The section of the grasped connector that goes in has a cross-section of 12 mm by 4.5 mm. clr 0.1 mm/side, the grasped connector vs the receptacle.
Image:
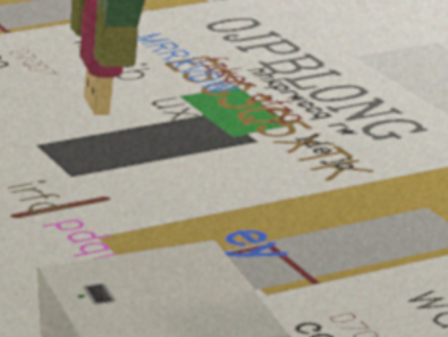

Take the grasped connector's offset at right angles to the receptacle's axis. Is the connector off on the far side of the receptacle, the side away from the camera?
No
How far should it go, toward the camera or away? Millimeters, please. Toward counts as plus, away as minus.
-4 mm
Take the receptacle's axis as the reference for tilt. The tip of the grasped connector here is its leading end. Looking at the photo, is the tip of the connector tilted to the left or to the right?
To the left.
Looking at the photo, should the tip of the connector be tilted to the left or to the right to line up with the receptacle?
To the right.
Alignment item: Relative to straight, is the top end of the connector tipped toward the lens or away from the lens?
The top end is tipped 5° toward the lens.
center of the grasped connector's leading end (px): [96, 105]
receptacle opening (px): [99, 293]
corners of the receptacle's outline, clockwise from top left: [85, 286], [101, 284], [112, 301], [96, 303]
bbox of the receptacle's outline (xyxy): [85, 284, 112, 303]
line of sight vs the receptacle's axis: 65°
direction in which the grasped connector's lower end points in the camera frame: [-0.16, 0.88, 0.45]
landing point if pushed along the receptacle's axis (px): [106, 299]
